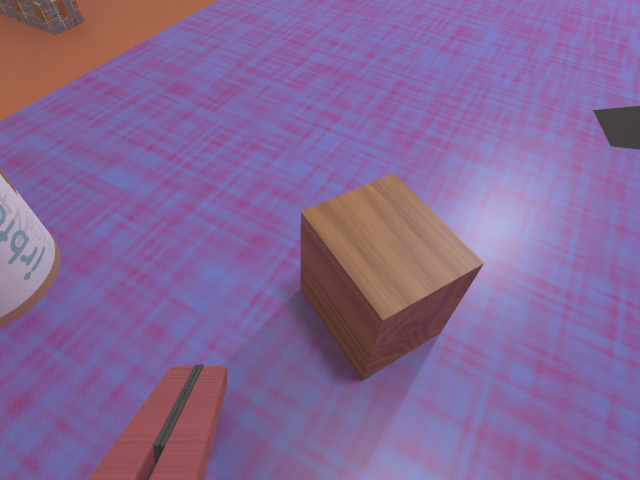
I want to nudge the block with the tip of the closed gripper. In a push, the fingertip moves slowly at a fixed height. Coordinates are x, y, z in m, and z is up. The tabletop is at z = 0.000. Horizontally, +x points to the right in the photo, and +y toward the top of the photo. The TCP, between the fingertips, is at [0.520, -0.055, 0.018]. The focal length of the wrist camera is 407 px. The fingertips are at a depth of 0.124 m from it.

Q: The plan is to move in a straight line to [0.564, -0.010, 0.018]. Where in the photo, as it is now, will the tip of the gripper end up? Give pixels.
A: [341, 257]

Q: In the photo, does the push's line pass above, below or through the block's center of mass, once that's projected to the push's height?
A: Above it

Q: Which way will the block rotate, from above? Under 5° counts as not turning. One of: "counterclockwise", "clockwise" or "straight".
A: clockwise

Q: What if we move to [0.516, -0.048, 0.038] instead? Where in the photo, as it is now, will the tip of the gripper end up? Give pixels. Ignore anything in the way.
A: [177, 324]

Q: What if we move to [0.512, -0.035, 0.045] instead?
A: [166, 269]

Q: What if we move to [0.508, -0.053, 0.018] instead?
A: [163, 366]

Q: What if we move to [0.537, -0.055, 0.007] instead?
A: [258, 387]

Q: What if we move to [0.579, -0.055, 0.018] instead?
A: [394, 376]
